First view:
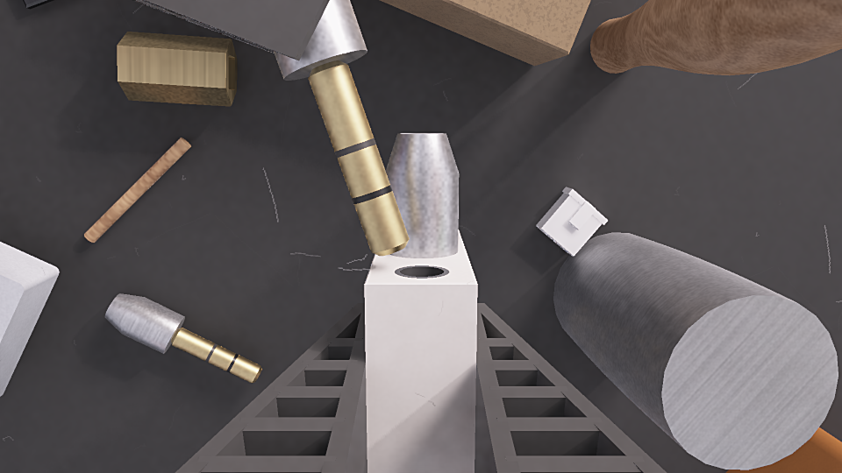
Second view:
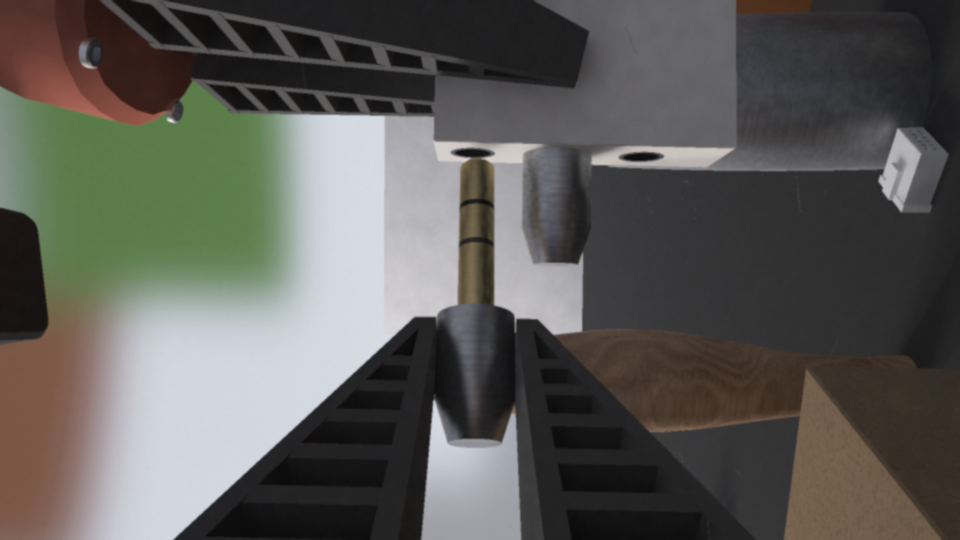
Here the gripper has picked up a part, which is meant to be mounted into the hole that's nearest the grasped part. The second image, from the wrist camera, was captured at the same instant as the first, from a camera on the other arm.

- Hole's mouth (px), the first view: (422, 271)
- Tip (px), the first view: (392, 251)
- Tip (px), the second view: (477, 164)
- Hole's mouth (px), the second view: (472, 153)
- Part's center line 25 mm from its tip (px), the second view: (476, 289)
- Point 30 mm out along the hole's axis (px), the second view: (469, 309)
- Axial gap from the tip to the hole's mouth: 3 mm
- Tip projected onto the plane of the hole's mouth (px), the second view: (477, 147)
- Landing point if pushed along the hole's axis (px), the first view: (392, 270)
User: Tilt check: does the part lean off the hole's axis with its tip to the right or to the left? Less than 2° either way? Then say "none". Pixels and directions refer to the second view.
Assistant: none
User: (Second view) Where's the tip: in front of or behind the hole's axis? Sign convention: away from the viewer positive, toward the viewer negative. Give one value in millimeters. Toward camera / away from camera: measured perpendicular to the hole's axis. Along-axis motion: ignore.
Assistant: -5
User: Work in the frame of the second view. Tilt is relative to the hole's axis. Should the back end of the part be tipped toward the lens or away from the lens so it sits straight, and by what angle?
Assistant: Away from the lens, 19°
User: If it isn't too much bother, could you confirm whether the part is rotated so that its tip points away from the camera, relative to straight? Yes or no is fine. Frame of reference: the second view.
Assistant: Yes
